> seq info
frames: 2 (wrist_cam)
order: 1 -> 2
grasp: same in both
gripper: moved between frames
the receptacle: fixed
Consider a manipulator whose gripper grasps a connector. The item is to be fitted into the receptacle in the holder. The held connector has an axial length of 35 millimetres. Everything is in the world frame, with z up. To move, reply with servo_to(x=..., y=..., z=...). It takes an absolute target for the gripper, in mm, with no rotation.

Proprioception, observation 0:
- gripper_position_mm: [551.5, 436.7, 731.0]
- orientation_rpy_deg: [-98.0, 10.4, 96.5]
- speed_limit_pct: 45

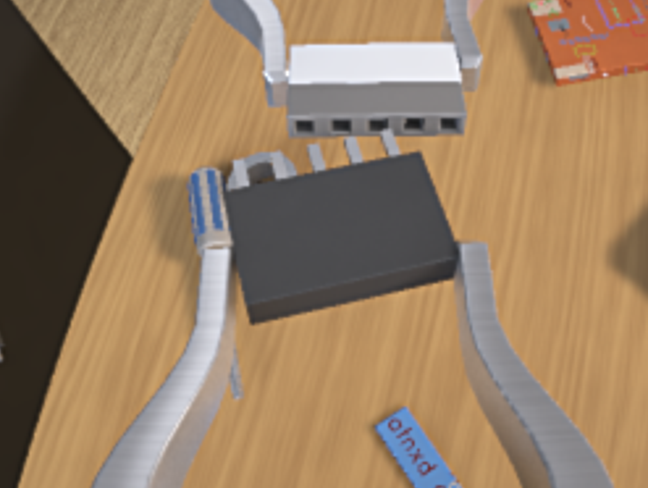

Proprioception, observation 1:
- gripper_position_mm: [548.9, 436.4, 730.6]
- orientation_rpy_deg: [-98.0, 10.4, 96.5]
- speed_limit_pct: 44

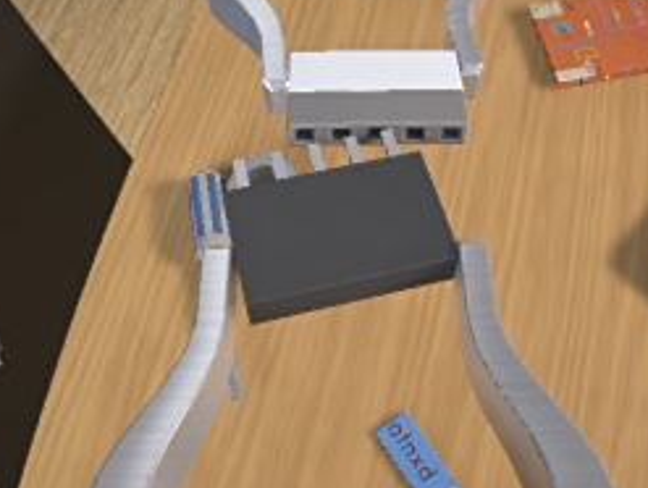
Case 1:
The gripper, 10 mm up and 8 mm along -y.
servo_to(x=548.9, y=428.4, z=740.6)

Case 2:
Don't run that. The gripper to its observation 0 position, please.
servo_to(x=551.5, y=436.7, z=731.0)
